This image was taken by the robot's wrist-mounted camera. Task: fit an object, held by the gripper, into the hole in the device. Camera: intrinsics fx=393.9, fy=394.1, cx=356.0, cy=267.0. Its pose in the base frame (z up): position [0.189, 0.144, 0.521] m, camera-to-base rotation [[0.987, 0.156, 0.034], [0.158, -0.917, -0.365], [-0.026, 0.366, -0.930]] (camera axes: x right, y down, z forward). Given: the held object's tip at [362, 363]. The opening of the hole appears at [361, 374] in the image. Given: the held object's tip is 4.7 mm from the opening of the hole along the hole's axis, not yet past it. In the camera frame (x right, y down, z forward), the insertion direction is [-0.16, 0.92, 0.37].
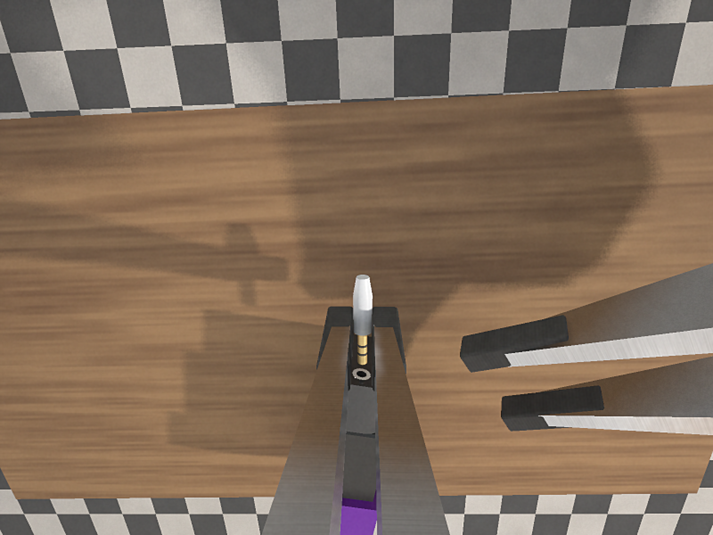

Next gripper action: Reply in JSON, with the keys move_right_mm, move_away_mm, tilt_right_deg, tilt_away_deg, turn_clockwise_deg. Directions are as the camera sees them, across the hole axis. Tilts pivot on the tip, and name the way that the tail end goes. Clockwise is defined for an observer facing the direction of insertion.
{"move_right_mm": 0.5, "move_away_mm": -0.4, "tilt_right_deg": 9, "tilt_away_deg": 1, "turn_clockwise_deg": 0}

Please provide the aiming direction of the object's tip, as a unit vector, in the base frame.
[0.16, -0.99, 0.00]

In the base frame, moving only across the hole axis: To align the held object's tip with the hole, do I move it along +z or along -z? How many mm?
+z, 0.5 mm

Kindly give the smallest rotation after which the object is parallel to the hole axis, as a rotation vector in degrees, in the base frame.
[0, 0, -9]

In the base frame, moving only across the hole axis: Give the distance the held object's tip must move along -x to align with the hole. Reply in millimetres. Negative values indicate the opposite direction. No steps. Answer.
-0.4

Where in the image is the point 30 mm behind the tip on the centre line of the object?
[362, 290]

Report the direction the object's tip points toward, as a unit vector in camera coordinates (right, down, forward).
[0.00, 0.93, 0.37]

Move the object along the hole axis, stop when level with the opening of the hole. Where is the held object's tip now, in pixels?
[360, 373]
